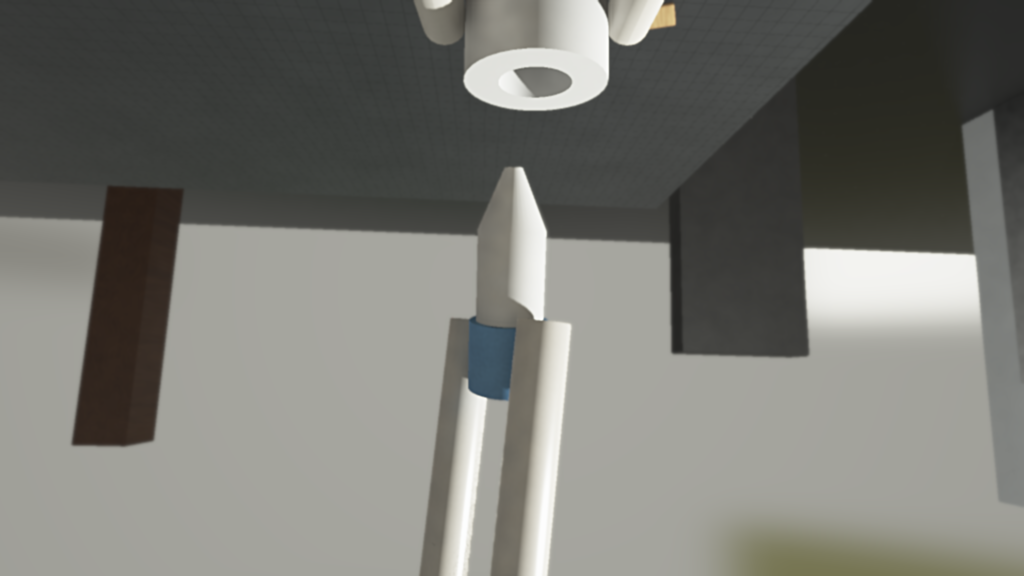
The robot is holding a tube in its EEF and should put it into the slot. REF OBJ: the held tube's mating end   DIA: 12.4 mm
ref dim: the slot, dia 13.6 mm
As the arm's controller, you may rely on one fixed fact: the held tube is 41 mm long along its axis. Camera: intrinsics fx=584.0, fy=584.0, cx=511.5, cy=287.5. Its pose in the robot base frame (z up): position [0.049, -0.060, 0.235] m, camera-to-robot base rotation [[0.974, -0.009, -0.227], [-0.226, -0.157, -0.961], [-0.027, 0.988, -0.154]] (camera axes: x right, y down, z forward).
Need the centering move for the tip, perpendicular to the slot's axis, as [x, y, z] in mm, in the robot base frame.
[3.3, -3.1, -0.2]
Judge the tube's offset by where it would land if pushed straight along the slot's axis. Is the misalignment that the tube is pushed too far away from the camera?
No
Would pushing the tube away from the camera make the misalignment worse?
No
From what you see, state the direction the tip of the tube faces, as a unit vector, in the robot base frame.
[0.07, 0.29, -0.95]
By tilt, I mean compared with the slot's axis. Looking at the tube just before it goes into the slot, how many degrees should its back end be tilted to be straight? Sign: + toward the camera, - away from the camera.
+13°
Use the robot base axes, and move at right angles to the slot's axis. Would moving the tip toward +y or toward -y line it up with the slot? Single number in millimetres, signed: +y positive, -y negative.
-3.1
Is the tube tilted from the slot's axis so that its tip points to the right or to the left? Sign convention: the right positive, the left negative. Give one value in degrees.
1
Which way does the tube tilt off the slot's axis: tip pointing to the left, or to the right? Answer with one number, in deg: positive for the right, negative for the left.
1
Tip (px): (513, 167)
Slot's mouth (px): (535, 83)
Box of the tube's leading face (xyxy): [504, 167, 522, 168]
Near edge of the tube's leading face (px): (513, 167)
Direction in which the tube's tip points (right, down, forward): [0.03, -0.99, -0.15]
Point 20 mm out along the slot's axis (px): (534, 189)
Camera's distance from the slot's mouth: 11.4 cm
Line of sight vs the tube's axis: 87°
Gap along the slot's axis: 16.6 mm
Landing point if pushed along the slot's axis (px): (514, 77)
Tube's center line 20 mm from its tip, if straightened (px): (512, 279)
